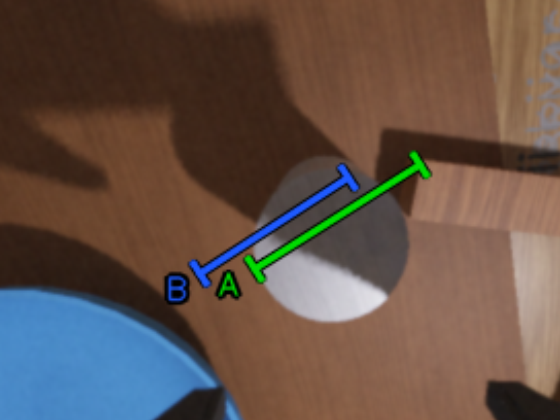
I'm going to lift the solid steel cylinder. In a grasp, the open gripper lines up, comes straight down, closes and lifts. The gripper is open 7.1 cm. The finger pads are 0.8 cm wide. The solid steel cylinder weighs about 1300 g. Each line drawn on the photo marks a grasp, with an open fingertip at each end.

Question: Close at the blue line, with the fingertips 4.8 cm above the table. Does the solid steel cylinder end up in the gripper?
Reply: No.
